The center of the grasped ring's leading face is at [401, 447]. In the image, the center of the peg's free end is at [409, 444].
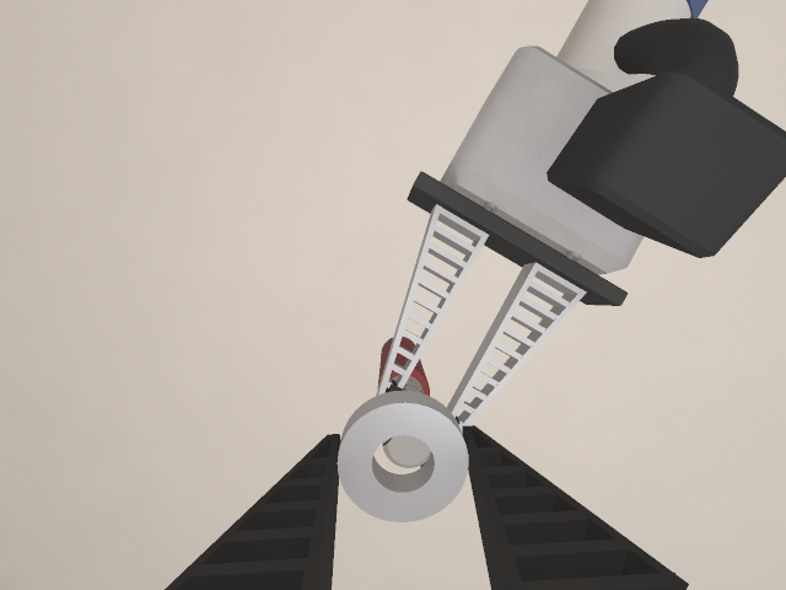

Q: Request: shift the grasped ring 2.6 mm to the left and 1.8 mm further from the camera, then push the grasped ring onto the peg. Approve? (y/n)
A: No. That move goes the wrong way. Swing the grasped ring's tail end 7 deg nearer to the camera, pivoting on its leading end. Move the grasped ring 2.6 mm to the right and 1.8 mm further from the camera. Then guide it straight on.
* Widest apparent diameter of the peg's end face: 43 px
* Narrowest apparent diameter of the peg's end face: 42 px
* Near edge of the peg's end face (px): [407, 423]
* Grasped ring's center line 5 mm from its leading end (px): [402, 456]
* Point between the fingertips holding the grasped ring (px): [401, 435]
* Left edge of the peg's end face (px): [387, 446]
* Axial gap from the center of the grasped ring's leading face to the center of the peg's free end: 6.4 mm
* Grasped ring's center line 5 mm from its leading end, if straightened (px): [402, 454]
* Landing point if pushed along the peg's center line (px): [401, 439]
